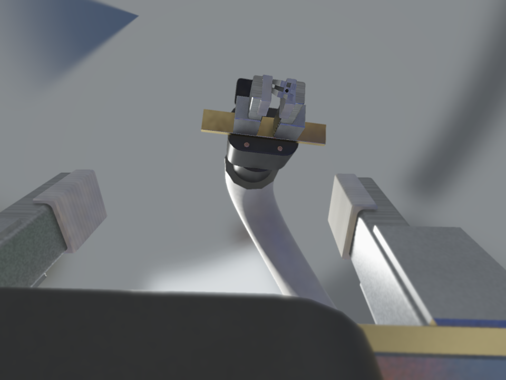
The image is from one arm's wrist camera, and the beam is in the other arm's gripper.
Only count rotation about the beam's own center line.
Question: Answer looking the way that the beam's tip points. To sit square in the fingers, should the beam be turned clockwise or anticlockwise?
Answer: Clockwise
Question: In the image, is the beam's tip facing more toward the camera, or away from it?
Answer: Toward
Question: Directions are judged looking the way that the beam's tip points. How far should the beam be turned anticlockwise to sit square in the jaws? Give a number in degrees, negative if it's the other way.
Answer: -7
